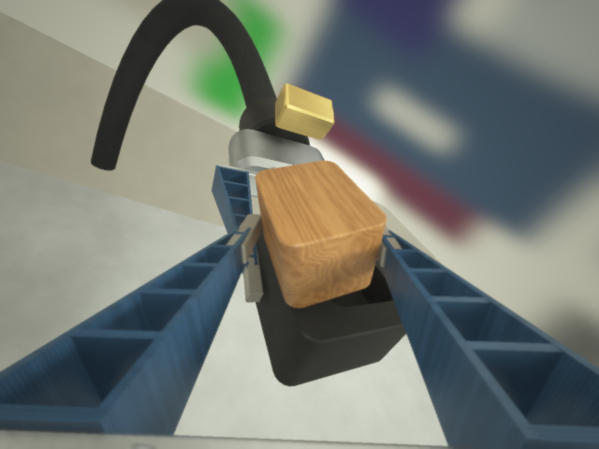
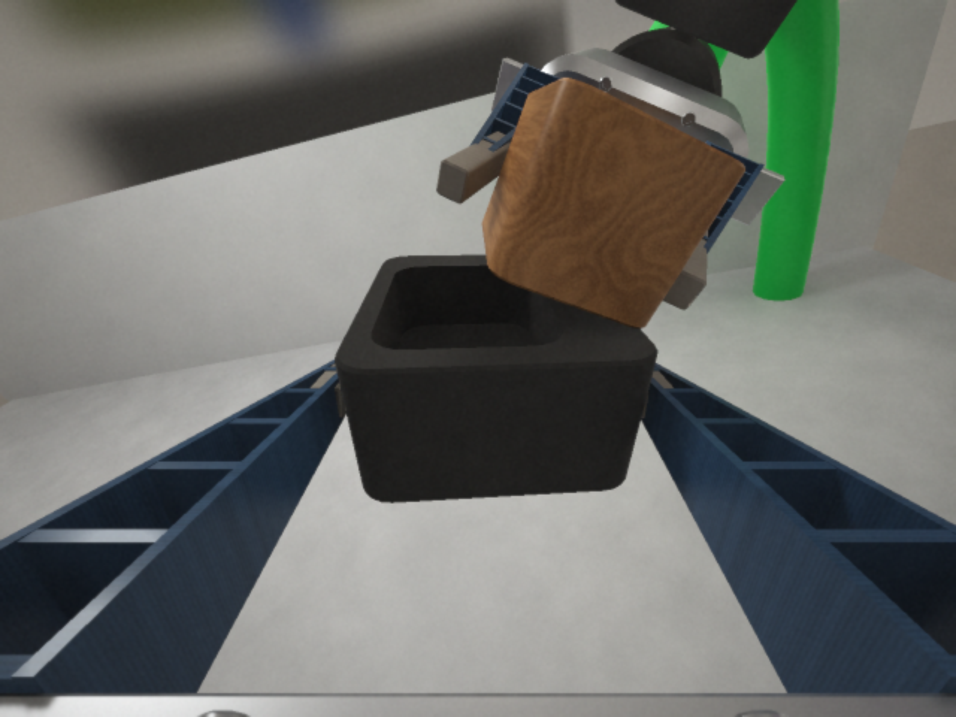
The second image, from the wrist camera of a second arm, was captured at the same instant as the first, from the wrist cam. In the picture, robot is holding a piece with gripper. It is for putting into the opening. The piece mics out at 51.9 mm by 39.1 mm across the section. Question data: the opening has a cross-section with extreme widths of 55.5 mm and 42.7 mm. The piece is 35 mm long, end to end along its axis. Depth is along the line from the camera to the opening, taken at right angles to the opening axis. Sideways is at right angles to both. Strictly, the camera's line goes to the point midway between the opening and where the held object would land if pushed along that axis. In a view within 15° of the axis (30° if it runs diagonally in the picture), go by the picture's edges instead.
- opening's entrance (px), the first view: [343, 261]
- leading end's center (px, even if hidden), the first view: [312, 254]
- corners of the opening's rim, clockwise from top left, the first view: [292, 228], [349, 231], [401, 299], [332, 309]
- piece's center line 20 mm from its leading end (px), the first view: [313, 222]
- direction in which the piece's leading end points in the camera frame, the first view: [0.00, 0.76, 0.65]
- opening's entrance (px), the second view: [466, 297]
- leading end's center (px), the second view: [552, 268]
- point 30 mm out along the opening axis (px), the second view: [463, 173]
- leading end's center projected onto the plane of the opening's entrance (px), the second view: [550, 293]
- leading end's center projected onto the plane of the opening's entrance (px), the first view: [307, 264]
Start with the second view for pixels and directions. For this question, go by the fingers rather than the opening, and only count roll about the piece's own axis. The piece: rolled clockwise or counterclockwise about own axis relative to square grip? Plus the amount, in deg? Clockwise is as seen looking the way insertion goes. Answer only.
21.3° counterclockwise
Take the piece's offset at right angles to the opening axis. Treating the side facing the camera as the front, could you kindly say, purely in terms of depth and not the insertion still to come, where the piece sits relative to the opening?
Behind it
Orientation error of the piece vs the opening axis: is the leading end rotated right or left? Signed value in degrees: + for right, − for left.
-20.7
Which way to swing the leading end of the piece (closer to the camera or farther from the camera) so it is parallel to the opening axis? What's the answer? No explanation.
farther
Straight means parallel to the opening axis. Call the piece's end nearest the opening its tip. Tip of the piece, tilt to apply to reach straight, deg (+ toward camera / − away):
-2.0°
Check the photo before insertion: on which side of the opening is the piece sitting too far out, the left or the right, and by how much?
The right, 22.5 mm
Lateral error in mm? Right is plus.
22.5 mm
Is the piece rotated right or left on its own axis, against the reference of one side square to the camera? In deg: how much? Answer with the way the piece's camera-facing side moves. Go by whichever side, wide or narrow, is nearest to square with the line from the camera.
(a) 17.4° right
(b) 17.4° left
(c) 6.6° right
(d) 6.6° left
a
